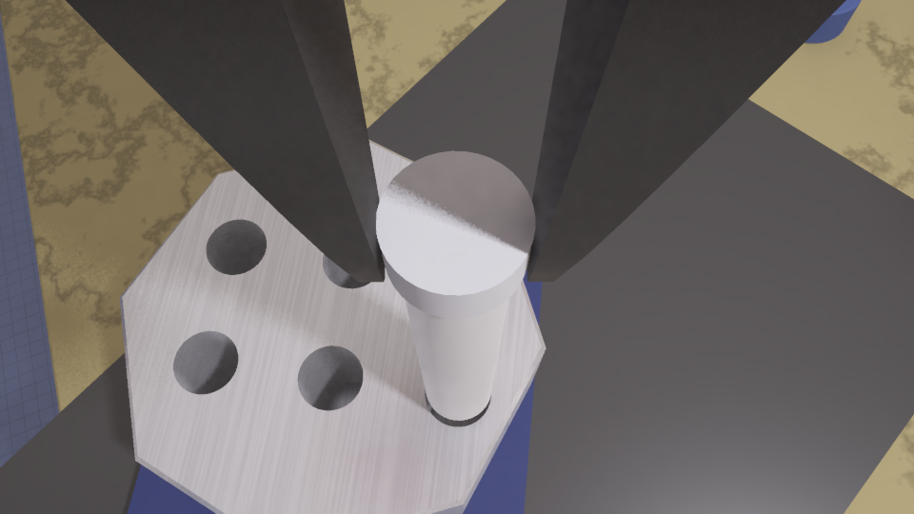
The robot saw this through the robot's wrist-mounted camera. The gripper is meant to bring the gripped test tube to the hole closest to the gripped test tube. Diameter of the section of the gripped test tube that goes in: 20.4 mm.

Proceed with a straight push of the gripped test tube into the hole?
Yes. It's lined up and straight, so push it straight in.

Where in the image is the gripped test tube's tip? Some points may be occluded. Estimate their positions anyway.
[458, 387]

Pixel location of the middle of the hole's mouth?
[458, 393]

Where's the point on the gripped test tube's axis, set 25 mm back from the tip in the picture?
[458, 368]

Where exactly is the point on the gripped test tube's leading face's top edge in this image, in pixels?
[458, 358]

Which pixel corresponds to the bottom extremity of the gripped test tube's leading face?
[458, 417]

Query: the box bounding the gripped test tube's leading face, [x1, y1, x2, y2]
[429, 358, 488, 417]

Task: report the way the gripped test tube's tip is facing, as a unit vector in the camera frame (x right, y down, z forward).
[0.02, 0.39, 0.92]

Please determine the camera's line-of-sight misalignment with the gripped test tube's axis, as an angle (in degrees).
12

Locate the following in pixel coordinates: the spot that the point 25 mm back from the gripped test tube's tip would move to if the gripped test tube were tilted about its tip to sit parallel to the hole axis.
[458, 368]

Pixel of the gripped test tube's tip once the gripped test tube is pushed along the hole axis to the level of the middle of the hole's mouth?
[458, 392]

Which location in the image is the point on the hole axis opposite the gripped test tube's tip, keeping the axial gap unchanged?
[458, 388]

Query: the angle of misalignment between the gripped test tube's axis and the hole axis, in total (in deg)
0
